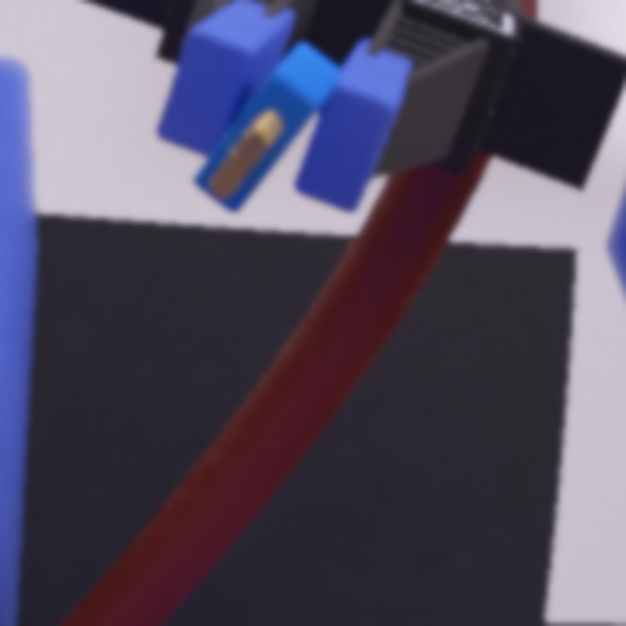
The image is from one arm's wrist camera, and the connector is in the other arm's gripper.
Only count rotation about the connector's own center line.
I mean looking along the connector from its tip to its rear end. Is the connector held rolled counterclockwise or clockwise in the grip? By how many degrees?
17 degrees clockwise
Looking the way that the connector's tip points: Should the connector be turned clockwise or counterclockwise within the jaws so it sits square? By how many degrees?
17 degrees clockwise
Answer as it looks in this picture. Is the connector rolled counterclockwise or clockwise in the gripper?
Clockwise
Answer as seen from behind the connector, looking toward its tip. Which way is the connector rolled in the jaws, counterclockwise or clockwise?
Counterclockwise
